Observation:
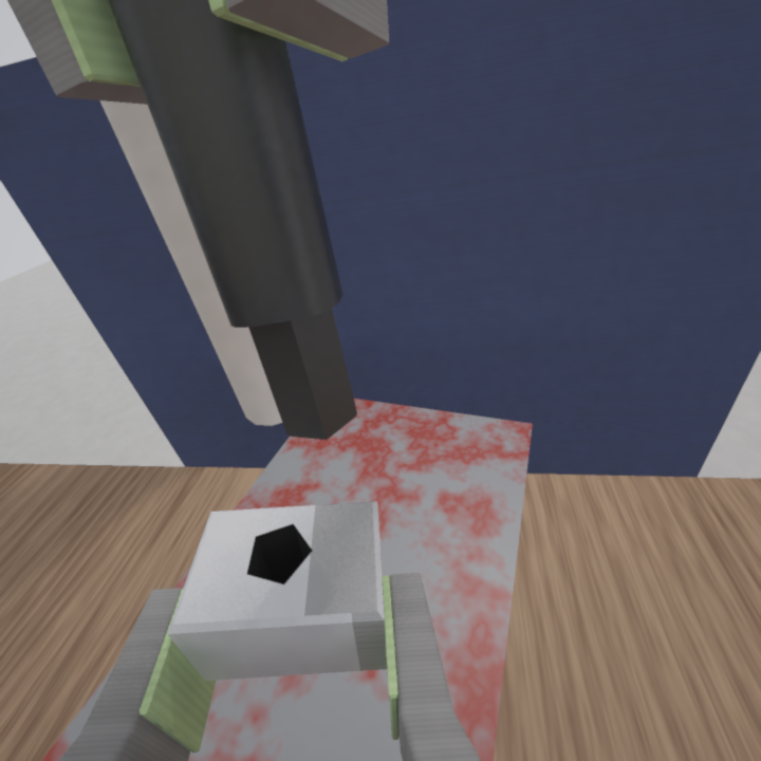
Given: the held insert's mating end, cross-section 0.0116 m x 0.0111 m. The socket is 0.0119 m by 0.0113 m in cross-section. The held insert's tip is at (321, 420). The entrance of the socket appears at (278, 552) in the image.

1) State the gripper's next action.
Tilt the held insert's tail end 5° to the right and 10° nearer to the camera, pivoting on its tip. Turn it 5° anticlockwise, as seen from its tail end. Shift the held insert 12.3 mm to the left and 4.6 mm nearer to the camera. Then push it straight in.
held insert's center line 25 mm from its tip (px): (276, 267)
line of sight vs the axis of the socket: 34°
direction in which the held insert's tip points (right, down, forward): [0.19, 0.87, 0.45]
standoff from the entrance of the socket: 24.0 mm
